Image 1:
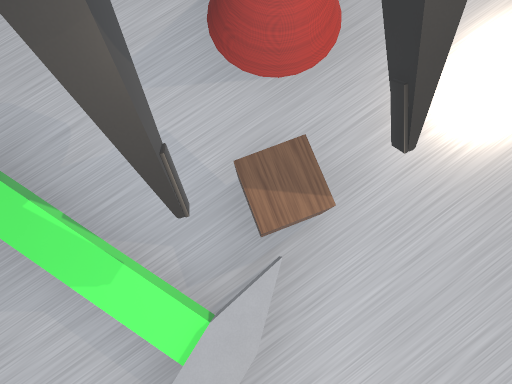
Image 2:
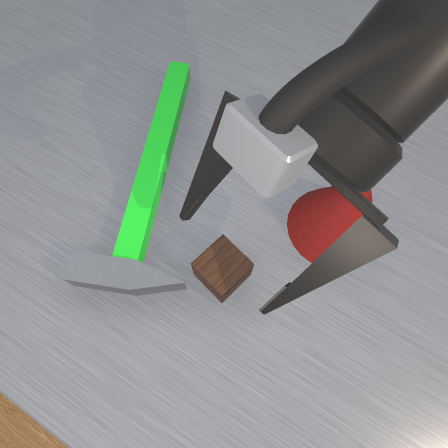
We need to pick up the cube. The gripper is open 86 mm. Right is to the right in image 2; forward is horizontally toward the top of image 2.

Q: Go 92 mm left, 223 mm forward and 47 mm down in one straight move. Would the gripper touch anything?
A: Yes
